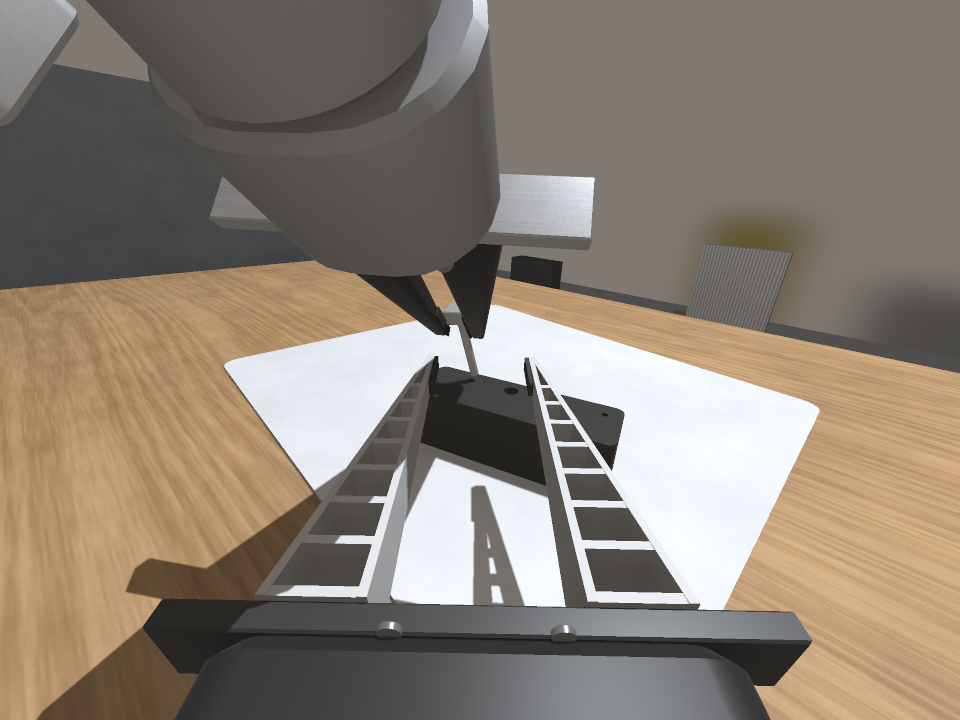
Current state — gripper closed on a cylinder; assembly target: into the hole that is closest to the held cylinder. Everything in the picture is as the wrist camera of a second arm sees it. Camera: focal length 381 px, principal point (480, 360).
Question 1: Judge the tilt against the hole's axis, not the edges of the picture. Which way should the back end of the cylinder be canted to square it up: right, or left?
It should be canted right.
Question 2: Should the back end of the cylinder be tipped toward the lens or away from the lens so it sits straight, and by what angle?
Away from the lens, 11°
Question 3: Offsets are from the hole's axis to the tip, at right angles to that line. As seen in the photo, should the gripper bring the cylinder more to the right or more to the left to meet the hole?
It should bring it more to the left.
